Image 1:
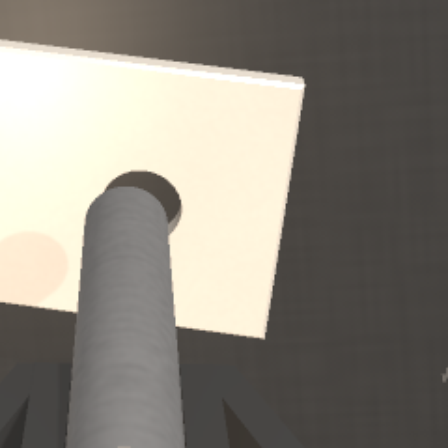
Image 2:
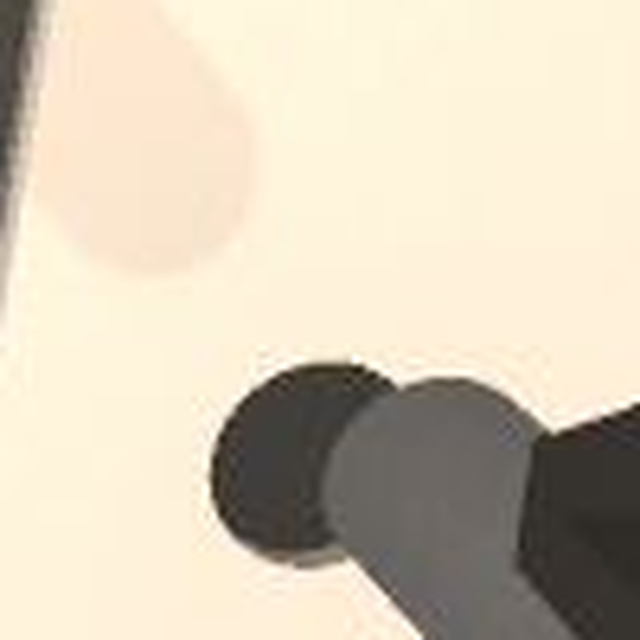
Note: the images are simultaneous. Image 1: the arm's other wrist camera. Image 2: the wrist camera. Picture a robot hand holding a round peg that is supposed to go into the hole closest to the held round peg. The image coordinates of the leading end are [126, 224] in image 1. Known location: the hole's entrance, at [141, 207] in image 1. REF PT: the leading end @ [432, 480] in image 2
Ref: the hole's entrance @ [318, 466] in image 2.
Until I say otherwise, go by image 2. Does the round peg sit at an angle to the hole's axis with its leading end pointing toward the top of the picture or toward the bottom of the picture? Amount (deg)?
3° up

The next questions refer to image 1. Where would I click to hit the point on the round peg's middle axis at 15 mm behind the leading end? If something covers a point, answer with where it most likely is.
[125, 325]

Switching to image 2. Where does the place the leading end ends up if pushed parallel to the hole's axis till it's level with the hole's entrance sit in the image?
[378, 436]

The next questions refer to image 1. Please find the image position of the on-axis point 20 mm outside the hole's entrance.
[131, 338]

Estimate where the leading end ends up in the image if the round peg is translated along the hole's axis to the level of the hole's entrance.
[129, 187]

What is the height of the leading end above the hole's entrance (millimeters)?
6.8

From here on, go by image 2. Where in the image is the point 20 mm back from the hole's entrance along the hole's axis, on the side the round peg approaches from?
[480, 615]

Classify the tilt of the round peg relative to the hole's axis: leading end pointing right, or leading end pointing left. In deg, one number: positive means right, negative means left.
-1

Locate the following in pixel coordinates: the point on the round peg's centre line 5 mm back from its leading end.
[476, 523]

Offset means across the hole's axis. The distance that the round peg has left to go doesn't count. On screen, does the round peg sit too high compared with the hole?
Yes

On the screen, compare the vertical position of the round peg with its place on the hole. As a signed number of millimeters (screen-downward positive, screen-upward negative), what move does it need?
+1.3 mm
